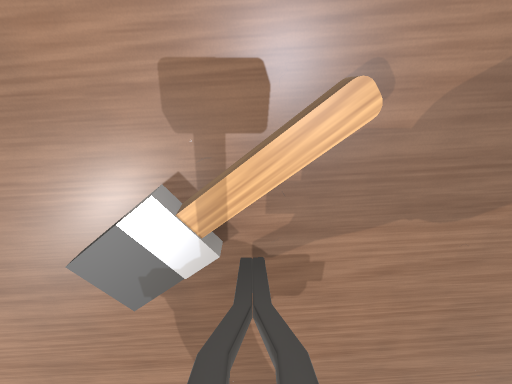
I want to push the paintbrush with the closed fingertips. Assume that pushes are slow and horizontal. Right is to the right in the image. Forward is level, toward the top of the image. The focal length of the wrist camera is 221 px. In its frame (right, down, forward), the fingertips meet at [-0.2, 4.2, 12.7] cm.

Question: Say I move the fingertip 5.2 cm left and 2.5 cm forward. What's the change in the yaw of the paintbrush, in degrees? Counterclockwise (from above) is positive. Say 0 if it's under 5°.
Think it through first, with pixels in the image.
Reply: The push goes from [252, 265] to [151, 229].
In the image, it goes mostly left.
The center of mass is at [189, 222].
The push's line passes below the center of mass.
Pushing left, below the center of mass, turns it clockwise.
Answer: -22

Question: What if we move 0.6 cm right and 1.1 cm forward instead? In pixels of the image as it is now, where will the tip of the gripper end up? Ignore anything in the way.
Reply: [263, 249]

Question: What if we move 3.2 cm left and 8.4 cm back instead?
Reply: [209, 352]
